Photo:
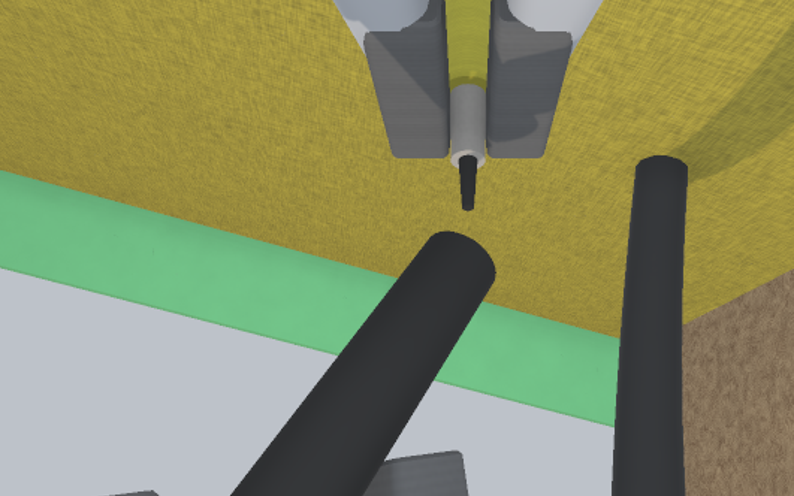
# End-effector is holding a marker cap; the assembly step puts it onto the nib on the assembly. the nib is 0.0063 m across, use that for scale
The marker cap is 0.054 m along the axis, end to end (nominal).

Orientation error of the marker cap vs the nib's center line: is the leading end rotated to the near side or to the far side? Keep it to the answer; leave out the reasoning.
far side

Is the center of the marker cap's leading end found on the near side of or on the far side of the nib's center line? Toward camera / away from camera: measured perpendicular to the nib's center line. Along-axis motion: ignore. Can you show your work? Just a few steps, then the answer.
Leading end at [461, 260], nib at [468, 208]
Gap along the axis ≈ 10.8 mm
Pushed straight on, it lands at [461, 196]
Its miss has a component of 11.8 px to the near side
Scale that way ≈ 3.34 px/mm
Offset = 11.8 / 3.34 = 3.5 mm
Answer: near side
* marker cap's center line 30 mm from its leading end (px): [341, 433]
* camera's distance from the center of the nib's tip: 9.8 cm
